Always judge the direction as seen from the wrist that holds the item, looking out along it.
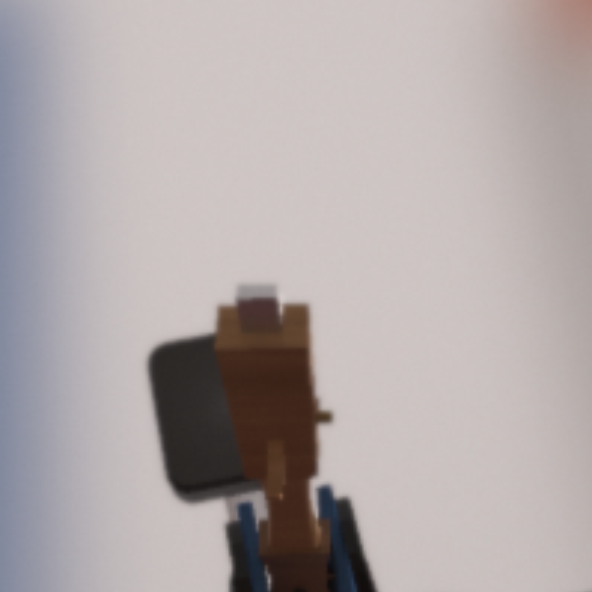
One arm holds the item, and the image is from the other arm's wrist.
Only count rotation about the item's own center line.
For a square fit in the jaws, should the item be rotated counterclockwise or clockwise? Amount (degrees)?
13 degrees clockwise
